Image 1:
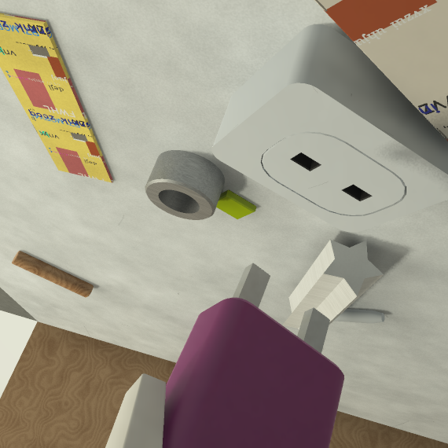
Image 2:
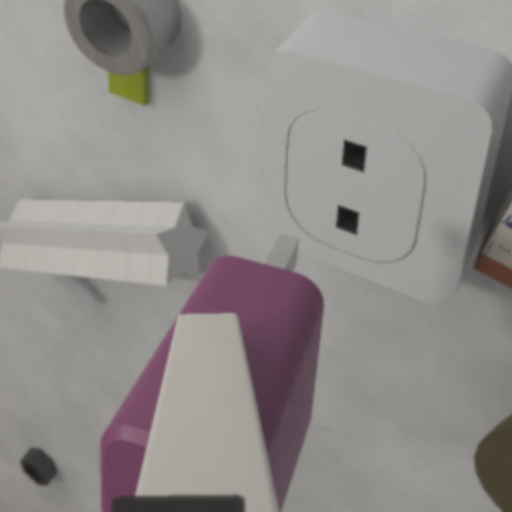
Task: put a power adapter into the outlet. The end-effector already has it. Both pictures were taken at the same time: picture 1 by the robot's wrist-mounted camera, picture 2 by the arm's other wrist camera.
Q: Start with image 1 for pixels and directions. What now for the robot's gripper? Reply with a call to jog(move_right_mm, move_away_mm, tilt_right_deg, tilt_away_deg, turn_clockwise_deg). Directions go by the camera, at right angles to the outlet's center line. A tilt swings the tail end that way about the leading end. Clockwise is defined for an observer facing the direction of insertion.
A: jog(5.0, 5.7, 4, 13, 1)
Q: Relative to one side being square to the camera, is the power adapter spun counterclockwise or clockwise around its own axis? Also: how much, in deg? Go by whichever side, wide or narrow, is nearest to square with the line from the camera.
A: 27.0° clockwise
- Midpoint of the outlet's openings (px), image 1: (331, 177)
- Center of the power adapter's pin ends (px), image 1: (288, 292)
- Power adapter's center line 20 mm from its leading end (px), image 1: (267, 354)
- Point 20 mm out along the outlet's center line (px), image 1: (320, 229)
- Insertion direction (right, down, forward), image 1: [0.28, -0.81, 0.52]
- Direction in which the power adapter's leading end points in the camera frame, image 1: [0.36, -0.64, 0.68]
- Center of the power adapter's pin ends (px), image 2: (285, 291)
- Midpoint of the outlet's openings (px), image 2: (350, 189)
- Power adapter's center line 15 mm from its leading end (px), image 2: (264, 337)
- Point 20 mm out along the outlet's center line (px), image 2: (320, 237)
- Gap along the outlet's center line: 45 mm
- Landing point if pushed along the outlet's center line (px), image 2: (360, 170)
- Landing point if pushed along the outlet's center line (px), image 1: (318, 165)
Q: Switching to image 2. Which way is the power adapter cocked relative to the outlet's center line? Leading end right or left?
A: Left
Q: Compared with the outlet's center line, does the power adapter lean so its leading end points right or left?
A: Left
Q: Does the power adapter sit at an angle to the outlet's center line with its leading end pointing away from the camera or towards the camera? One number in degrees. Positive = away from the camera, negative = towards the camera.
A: 13.1
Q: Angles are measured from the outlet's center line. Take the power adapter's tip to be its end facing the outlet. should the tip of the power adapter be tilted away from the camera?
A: no
